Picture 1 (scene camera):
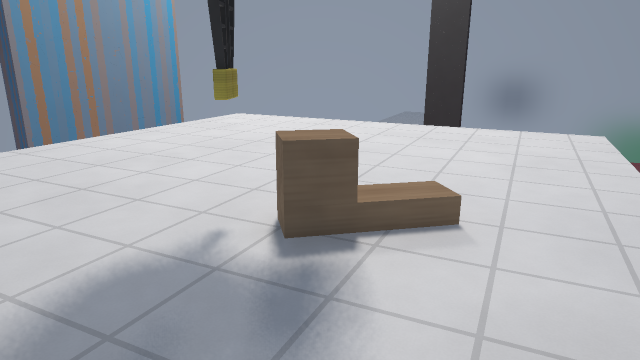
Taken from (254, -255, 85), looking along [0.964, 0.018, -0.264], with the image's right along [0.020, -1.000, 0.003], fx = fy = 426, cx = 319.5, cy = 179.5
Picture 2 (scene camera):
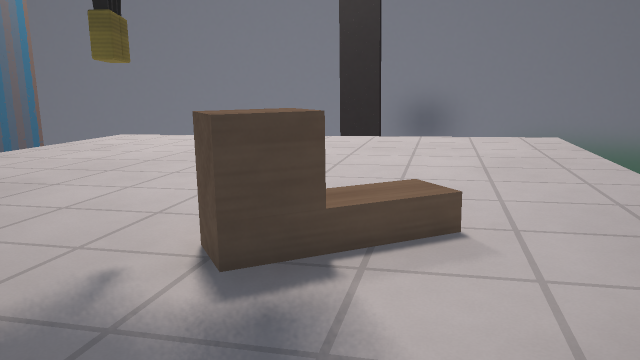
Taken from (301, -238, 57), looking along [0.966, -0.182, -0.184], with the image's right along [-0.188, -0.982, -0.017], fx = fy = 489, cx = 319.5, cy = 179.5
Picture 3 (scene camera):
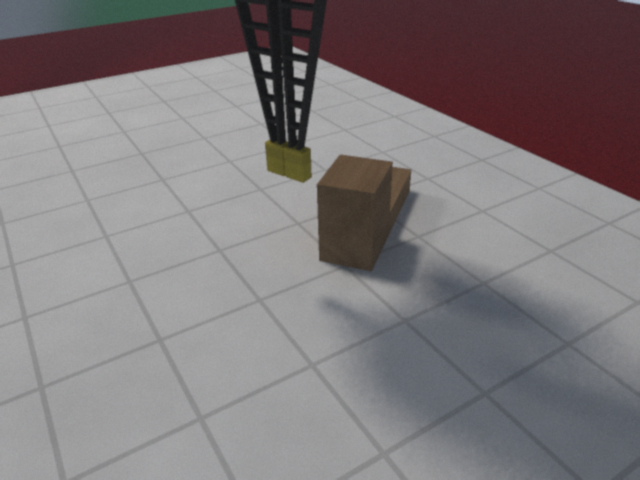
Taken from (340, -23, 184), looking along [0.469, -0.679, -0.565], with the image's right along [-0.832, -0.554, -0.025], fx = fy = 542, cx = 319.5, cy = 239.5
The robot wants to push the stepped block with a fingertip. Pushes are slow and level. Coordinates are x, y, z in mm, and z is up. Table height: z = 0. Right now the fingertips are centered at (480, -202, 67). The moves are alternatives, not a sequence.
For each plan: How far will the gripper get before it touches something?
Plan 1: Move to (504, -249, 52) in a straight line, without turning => All the way
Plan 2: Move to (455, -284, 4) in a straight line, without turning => About 30 mm
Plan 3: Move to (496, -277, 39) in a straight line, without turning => About 52 mm
